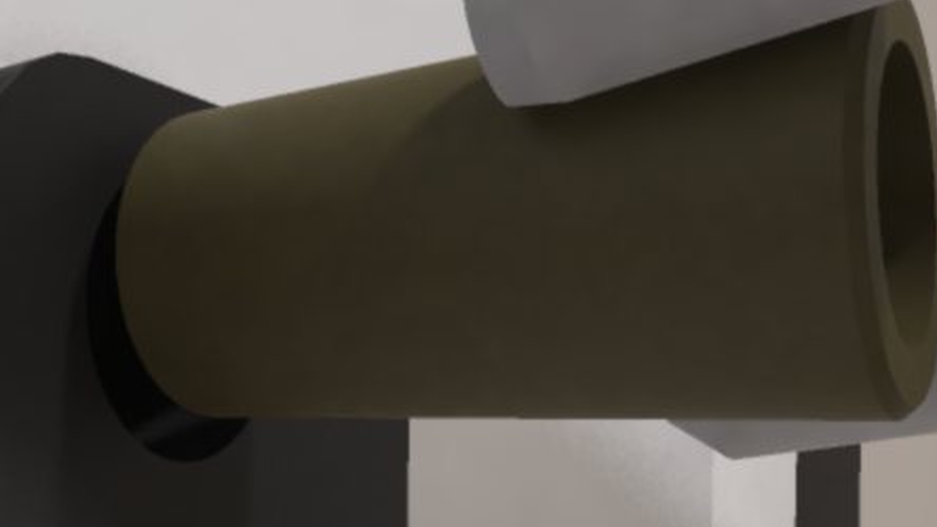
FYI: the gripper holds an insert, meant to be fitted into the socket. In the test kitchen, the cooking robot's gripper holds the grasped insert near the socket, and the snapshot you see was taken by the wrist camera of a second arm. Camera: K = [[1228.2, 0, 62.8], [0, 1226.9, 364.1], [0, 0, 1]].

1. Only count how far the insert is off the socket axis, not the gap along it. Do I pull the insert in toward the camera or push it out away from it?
Push it out away from the camera, 0.9 mm.

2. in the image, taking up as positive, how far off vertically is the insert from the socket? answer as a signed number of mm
+2.2 mm

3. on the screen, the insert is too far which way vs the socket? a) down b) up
b

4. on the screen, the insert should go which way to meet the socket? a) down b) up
a
